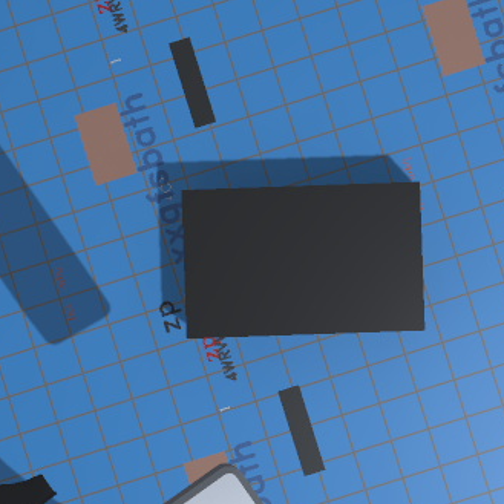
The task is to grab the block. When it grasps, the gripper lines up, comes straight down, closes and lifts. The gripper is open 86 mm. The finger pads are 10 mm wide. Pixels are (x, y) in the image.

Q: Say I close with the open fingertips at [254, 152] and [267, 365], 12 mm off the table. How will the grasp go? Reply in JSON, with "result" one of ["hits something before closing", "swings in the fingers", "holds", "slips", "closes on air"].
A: {"result": "holds"}
